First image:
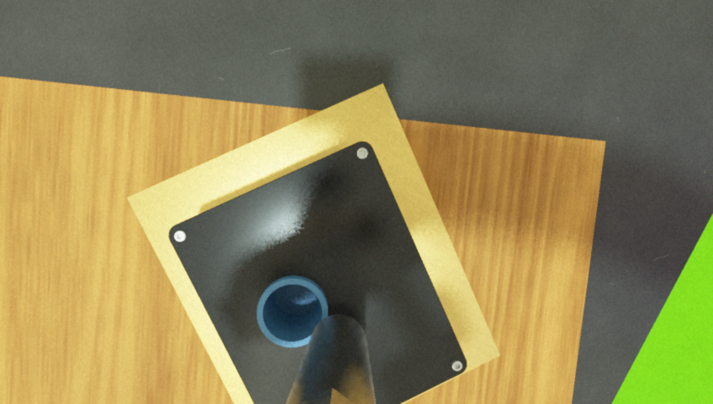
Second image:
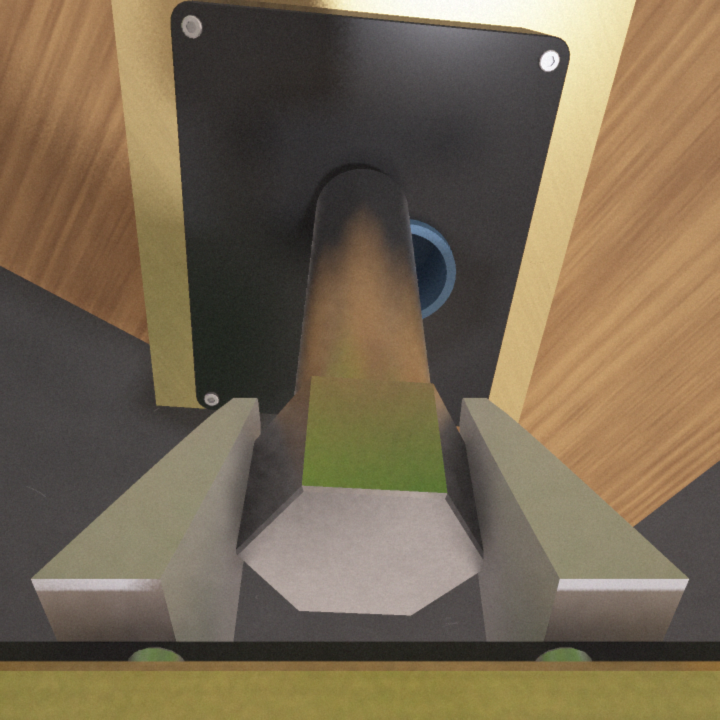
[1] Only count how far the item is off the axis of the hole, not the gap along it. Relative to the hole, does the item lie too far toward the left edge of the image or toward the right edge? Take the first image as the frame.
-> It lies too far toward the right edge.
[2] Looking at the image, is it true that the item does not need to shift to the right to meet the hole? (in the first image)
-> Yes
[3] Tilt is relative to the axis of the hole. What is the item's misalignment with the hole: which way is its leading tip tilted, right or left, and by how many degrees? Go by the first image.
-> Right, 5 degrees
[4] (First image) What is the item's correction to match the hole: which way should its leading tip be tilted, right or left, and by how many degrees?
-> Left, 5 degrees
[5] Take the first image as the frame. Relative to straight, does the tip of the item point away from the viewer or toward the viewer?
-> away
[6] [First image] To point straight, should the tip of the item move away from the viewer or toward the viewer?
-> toward
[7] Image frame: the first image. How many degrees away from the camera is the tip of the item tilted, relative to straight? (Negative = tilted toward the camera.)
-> 8°
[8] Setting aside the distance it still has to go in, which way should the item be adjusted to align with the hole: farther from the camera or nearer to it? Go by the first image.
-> Nearer
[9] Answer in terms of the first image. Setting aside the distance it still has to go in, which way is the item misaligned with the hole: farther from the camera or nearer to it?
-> Farther
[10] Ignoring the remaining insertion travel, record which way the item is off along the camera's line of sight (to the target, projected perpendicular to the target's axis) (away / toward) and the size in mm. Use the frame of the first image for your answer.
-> Away, 11.2 mm
